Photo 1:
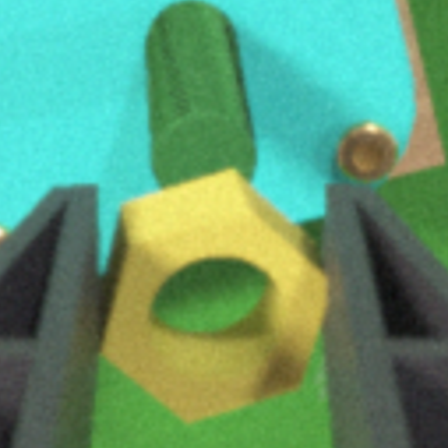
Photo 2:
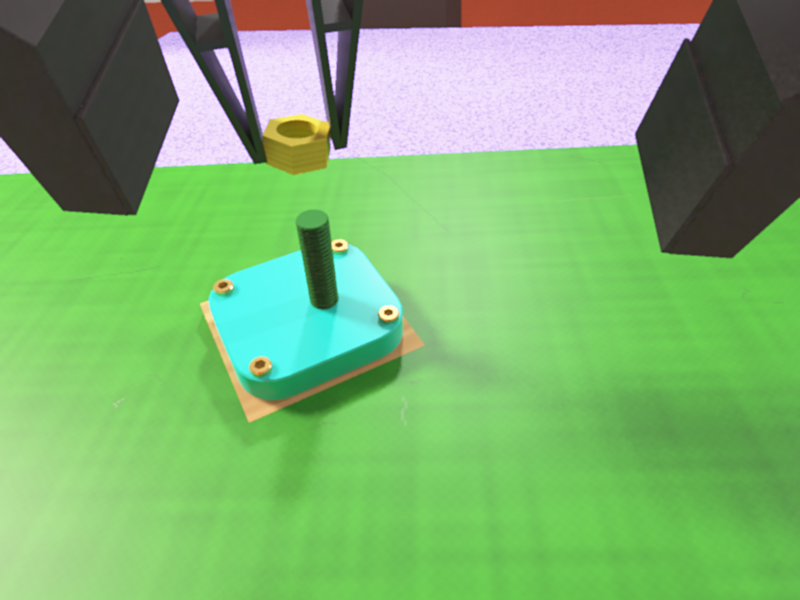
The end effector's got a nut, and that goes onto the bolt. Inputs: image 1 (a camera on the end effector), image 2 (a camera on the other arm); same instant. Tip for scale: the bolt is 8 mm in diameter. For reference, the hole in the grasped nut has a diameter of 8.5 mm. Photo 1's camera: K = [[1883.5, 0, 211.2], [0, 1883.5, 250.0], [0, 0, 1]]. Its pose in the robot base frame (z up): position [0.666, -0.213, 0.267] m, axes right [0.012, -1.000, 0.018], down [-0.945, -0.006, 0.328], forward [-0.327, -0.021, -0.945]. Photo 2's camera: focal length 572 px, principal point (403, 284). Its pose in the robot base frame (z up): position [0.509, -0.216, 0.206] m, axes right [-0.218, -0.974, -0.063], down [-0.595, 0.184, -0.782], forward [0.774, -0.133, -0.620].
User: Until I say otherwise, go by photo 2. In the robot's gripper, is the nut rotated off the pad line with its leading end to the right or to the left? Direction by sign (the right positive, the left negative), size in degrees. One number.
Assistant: -7
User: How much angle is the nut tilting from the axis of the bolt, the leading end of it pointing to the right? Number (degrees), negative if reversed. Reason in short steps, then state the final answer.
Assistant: Leading end at (299, 158)
10 mm back along its center line: (296, 114)
If it were straight, that would be at (292, 115)
The difference has a component of 4.1 px to the right
At about 5.0 px/mm, that's 4.1 / 5.0 = 0.8 mm
Its back end leans asin(0.8 / 10) = 5° that way, so its leading end points to the left
=> -5
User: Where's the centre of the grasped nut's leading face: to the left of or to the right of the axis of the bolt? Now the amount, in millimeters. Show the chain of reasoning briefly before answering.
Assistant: Leading end at (299, 158), bolt at (311, 218)
Gap along the axis ≈ 16.8 mm
Pushed straight on, it lands at (308, 220)
Its miss has a component of 3.4 px to the left
Scale that way ≈ 4.3 px/mm
Offset = 3.4 / 4.3 = 0.8 mm
=> 0.8 mm left
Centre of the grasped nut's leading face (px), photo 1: (203, 272)
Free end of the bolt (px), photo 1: (204, 163)
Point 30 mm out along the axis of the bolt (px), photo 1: (226, 361)
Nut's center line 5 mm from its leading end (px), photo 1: (213, 306)
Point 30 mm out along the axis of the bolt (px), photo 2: (293, 97)
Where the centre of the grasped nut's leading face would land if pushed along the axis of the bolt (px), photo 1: (193, 172)
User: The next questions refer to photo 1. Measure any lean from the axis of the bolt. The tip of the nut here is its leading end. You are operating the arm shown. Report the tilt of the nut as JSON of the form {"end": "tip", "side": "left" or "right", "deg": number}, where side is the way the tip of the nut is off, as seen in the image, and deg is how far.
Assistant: {"end": "tip", "side": "left", "deg": 5}
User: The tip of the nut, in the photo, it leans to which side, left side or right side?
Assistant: left
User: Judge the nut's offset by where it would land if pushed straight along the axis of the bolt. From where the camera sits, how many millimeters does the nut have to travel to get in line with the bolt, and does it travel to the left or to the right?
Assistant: 0.9 mm, to the right
